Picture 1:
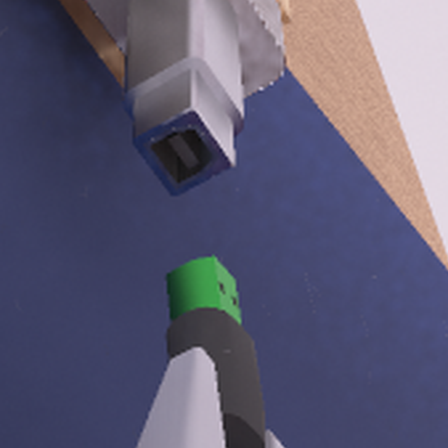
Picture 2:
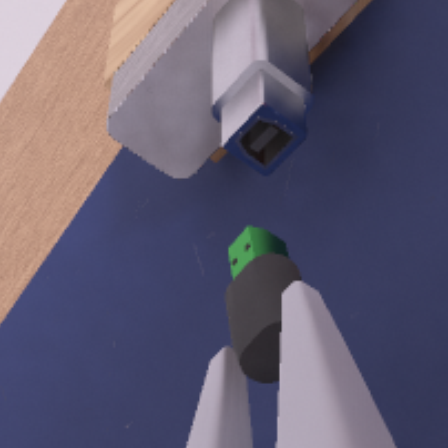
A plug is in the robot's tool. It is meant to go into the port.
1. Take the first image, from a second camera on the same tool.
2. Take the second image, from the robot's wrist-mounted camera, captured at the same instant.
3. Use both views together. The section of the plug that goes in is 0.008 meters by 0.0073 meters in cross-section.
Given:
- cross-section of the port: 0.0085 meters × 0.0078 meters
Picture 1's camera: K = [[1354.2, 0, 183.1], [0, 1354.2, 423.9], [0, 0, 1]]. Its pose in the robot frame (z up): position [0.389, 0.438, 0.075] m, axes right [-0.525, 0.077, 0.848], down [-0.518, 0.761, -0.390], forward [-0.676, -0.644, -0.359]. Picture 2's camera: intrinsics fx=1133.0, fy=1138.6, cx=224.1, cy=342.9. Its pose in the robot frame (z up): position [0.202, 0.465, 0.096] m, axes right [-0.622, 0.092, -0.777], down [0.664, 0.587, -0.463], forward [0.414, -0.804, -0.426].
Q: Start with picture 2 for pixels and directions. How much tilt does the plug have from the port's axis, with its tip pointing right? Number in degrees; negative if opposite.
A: -5
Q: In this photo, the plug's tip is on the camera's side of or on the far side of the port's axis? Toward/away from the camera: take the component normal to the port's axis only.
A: Camera's side
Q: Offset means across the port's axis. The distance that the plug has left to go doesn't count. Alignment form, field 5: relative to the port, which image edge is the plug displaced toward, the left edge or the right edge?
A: Left edge
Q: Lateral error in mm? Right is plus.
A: -2.6 mm
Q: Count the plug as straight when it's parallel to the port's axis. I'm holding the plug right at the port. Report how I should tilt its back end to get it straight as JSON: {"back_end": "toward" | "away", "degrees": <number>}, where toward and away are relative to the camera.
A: {"back_end": "away", "degrees": 6}
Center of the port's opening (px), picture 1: [183, 154]
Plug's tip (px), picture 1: [202, 278]
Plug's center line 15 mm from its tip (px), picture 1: [212, 354]
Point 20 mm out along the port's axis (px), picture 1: [183, 224]
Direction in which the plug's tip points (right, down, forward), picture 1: [-0.08, -0.76, 0.65]
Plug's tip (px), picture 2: [254, 247]
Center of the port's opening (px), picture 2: [264, 141]
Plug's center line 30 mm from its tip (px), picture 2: [275, 351]
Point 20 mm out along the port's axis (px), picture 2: [266, 200]
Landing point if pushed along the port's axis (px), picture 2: [250, 132]
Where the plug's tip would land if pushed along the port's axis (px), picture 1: [200, 143]
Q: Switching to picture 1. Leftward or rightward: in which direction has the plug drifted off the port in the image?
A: Rightward
